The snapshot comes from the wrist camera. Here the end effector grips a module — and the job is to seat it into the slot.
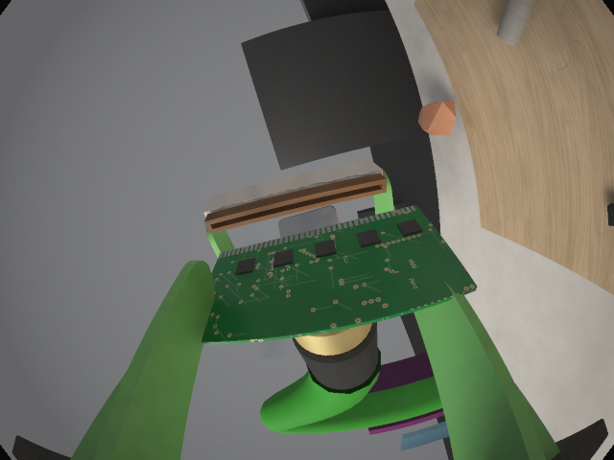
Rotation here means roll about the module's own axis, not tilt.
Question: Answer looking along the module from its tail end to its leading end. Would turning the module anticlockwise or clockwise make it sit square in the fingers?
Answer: Clockwise
